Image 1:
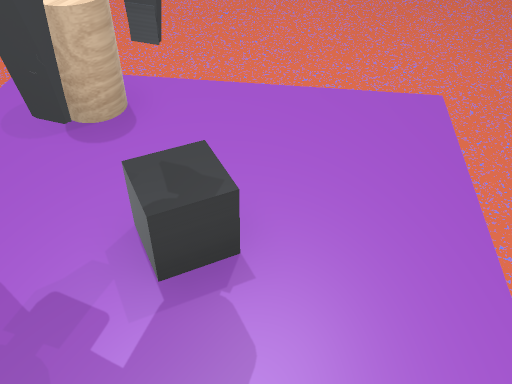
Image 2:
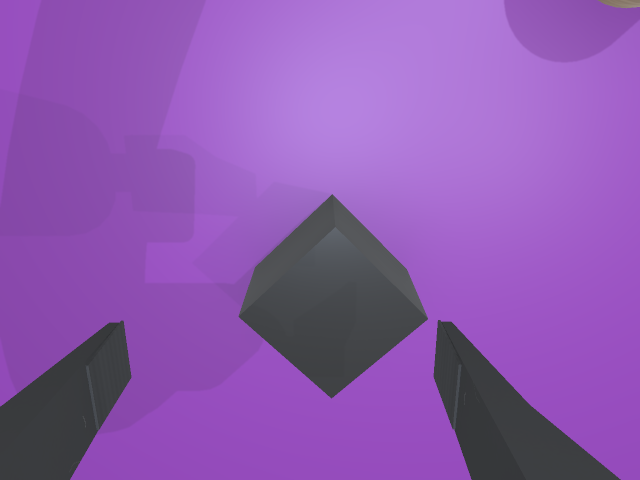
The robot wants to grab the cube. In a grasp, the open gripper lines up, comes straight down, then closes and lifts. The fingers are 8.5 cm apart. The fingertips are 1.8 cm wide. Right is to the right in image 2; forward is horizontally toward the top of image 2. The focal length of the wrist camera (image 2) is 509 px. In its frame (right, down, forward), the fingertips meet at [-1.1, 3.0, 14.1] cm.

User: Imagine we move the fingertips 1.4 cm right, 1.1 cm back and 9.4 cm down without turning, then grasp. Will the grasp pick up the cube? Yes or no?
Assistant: No

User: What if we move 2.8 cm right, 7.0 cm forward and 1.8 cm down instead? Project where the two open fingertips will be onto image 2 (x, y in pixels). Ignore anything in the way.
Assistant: [227, 83] and [546, 82]

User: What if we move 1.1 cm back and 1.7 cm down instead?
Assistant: [151, 351] and [421, 350]

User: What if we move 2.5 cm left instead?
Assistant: [38, 349] and [346, 348]
